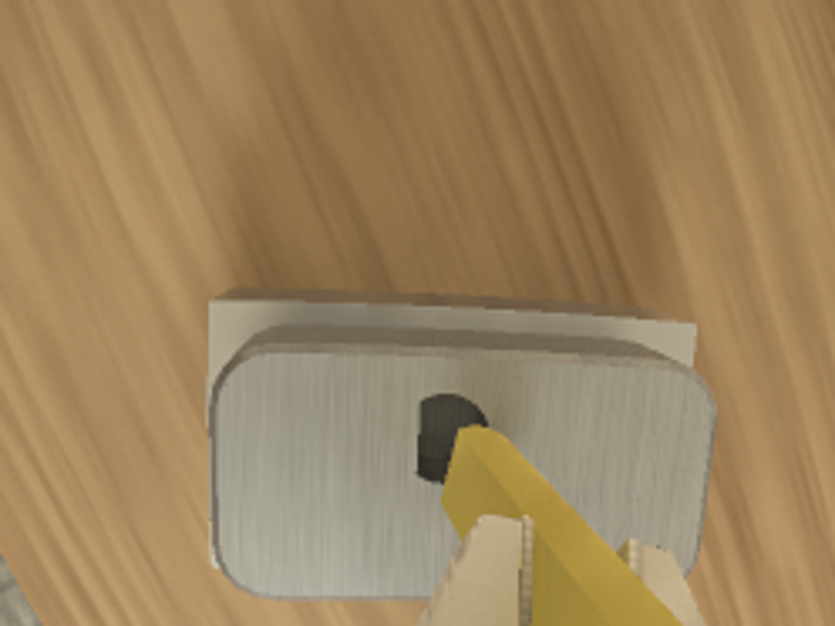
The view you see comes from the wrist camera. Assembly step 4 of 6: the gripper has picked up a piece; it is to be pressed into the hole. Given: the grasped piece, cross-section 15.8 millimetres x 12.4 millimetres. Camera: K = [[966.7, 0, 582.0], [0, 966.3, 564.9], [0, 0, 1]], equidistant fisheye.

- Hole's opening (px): (444, 439)
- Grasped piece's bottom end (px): (474, 471)
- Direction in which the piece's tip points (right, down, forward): [-0.28, -0.34, 0.89]
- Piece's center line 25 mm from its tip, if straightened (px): (494, 514)
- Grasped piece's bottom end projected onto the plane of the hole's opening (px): (472, 466)
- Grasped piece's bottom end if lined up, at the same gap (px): (446, 442)

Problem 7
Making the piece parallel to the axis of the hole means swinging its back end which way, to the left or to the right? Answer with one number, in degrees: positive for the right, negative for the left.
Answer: -3

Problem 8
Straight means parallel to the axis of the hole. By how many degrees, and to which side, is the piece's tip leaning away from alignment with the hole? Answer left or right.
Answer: 3 degrees, left

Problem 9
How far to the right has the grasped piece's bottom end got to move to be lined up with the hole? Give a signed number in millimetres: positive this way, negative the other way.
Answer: -4.6

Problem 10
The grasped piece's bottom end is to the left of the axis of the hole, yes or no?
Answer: No

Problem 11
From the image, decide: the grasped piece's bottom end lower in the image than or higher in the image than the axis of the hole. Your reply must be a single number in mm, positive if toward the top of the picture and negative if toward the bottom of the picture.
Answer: -5.3

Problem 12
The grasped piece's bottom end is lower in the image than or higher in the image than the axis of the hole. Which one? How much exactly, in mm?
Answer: Lower, 5.3 mm

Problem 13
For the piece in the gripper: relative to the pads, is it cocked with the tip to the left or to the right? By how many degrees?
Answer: 0°

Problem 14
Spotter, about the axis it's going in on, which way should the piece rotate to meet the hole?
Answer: Counterclockwise

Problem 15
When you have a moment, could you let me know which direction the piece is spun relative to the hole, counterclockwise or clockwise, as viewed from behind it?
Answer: Clockwise
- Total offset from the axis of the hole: 7.0 mm
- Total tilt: 3°
